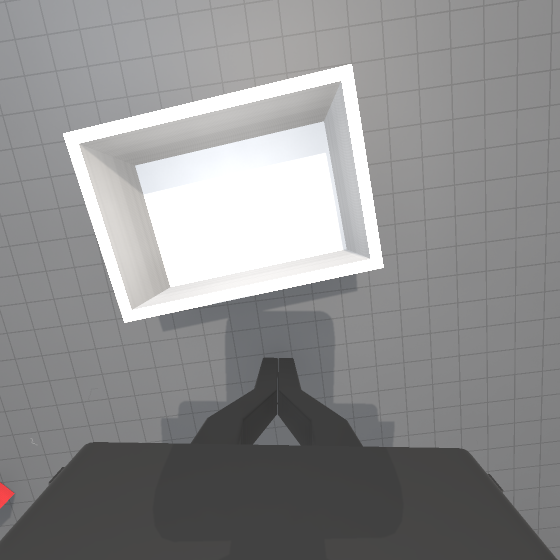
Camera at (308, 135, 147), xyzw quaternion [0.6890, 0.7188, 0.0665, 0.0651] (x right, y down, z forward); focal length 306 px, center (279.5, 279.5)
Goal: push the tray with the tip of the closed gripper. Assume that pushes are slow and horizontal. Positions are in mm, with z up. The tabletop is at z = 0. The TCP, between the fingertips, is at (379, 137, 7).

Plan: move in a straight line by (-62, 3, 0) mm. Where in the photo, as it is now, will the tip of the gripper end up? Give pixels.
(291, 242)

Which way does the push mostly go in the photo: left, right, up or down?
up

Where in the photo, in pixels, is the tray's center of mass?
(239, 206)

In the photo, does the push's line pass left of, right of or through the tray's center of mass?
Right of it

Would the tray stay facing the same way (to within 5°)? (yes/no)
no

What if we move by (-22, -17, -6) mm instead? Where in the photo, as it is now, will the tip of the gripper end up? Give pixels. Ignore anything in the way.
(246, 321)
